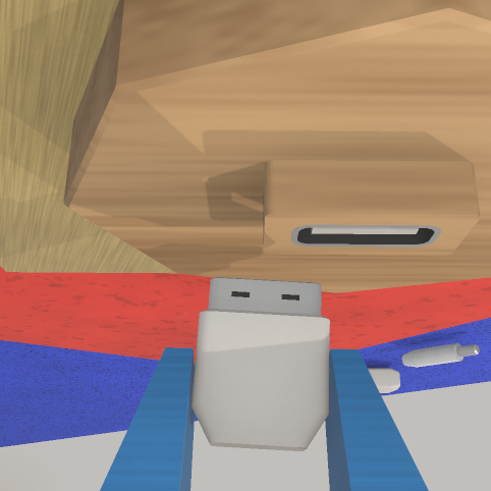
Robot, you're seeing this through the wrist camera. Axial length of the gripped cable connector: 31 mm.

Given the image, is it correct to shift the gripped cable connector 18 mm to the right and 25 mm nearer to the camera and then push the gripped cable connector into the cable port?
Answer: Not yet. Swing the gripped cable connector's back end 3° to the right, pivoting on its leading end. Then make that move, and slide it straight in.
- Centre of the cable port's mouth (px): (364, 236)
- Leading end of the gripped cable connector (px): (265, 285)
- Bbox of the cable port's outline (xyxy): [296, 226, 437, 244]
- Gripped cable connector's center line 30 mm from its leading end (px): (258, 442)
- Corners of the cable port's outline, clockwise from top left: (299, 226), (437, 227), (426, 244), (296, 243)
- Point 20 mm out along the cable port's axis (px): (372, 356)
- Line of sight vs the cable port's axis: 70°
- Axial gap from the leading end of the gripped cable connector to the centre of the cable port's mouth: 1 mm
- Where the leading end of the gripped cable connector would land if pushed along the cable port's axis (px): (265, 281)
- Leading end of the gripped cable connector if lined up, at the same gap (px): (365, 240)
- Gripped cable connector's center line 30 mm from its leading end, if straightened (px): (266, 442)
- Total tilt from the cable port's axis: 3°
